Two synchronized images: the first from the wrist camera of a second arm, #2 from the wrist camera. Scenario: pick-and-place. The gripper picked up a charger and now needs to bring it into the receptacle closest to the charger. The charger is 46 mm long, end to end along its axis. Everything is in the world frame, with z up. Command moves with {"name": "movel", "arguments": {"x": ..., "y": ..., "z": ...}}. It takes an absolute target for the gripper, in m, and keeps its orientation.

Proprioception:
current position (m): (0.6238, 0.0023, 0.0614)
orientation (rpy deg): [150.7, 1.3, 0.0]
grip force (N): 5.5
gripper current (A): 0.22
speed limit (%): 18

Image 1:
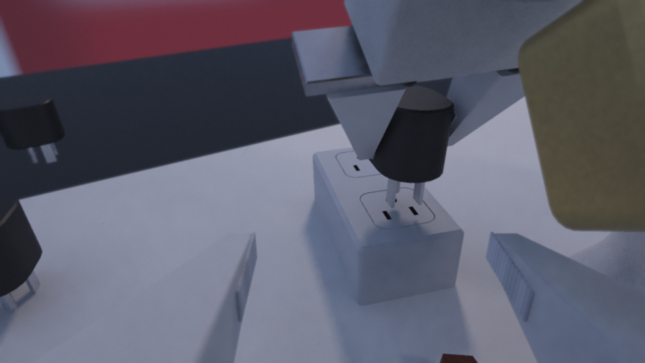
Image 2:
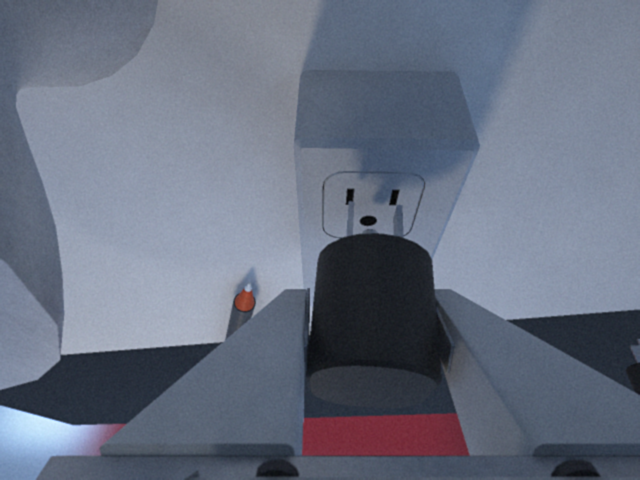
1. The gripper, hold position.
{"name": "movel", "arguments": {"x": 0.6238, "y": 0.0023, "z": 0.0614}}
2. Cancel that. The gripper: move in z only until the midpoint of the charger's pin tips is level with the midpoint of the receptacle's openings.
{"name": "movel", "arguments": {"x": 0.6238, "y": 0.0023, "z": 0.0548}}
